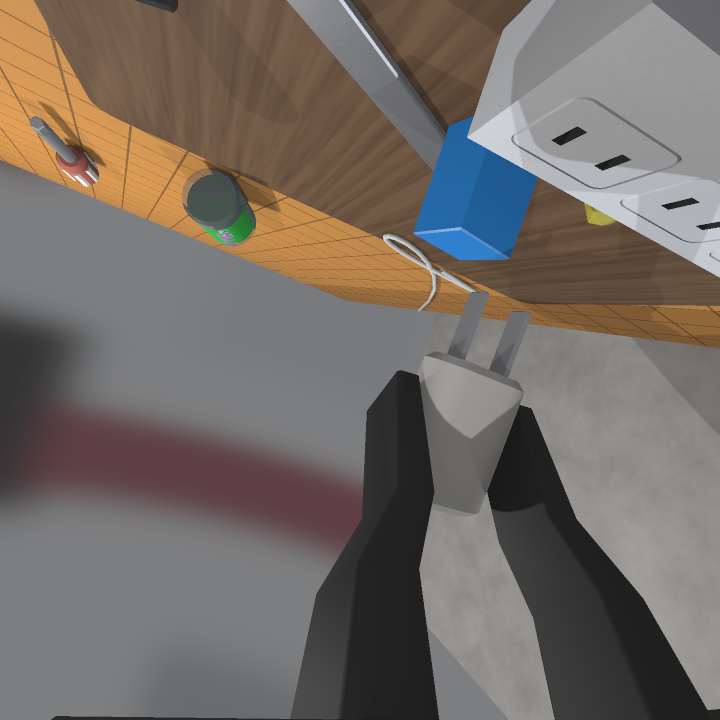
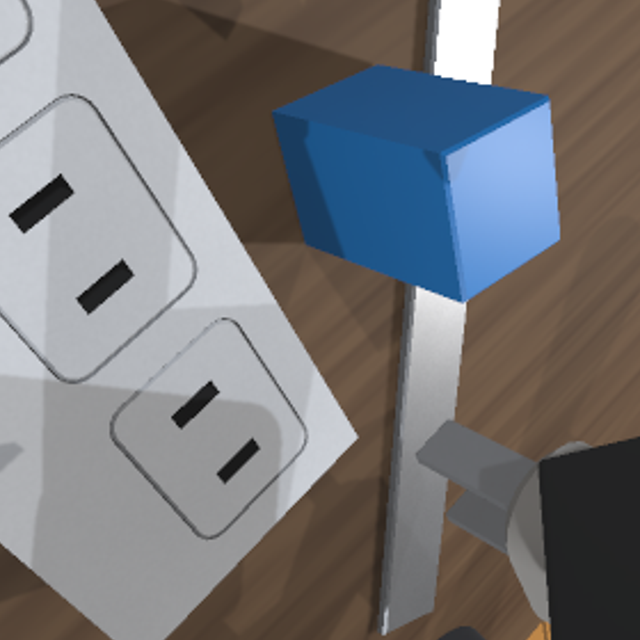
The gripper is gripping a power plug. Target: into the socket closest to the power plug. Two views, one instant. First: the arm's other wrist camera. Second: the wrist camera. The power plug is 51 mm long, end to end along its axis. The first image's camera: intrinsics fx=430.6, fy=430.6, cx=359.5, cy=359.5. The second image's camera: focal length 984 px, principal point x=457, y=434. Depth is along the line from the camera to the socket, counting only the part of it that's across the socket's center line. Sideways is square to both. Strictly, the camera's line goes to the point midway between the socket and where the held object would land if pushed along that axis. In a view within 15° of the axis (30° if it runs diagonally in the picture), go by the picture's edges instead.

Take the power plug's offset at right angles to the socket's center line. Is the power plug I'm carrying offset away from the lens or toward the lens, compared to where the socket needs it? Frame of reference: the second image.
It's offset away from the lens.

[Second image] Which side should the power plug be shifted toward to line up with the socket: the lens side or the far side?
the lens side

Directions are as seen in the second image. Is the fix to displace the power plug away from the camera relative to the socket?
No

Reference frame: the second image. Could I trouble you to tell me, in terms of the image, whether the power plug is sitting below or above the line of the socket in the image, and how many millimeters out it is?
Above, 10.8 mm

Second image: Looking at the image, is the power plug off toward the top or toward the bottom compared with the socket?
It's off toward the top of the image.

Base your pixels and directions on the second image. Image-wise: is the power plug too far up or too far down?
Too far up

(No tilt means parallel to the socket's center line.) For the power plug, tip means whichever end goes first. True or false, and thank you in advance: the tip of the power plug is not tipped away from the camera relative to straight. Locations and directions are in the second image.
True

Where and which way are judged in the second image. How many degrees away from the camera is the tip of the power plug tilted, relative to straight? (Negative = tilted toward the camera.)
-2°
